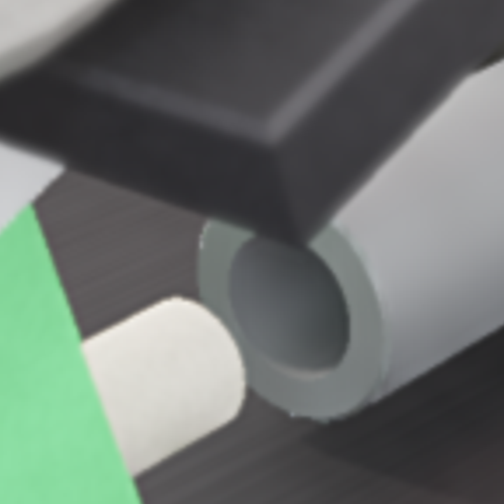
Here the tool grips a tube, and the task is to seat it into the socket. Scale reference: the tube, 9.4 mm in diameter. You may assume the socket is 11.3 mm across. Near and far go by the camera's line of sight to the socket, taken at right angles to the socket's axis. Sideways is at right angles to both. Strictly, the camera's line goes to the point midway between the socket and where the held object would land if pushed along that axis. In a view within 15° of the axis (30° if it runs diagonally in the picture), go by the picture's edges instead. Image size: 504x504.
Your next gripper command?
It's lined up and straight, so slide it straight in.
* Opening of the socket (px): (288, 306)
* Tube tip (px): (192, 363)
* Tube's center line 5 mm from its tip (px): (144, 389)
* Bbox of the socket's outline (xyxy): [229, 232, 350, 379]
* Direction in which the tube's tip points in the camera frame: [0.67, -0.32, 0.67]
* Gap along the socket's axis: 0.0110 m
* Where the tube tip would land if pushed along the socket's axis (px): (293, 308)
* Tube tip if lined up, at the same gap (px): (187, 361)
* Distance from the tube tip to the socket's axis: 0.0004 m
